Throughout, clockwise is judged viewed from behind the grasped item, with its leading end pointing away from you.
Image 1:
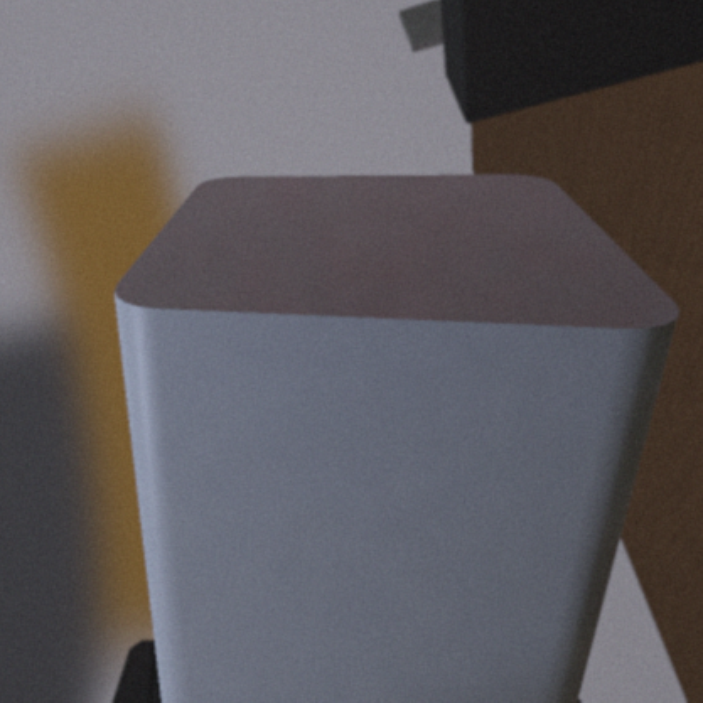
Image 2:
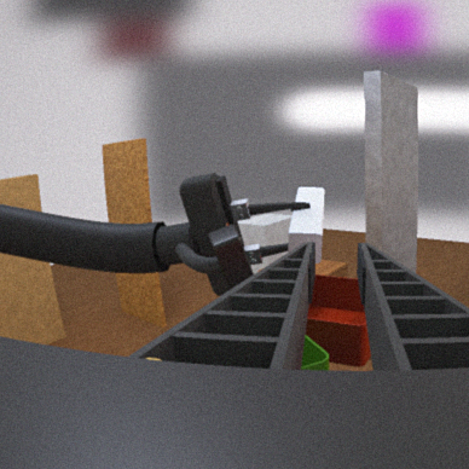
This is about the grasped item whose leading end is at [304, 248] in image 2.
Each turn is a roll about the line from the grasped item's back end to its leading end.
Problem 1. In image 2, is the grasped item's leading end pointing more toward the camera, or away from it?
toward
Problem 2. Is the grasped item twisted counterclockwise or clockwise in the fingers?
counterclockwise
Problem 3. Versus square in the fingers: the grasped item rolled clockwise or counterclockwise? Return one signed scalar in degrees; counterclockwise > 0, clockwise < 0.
12
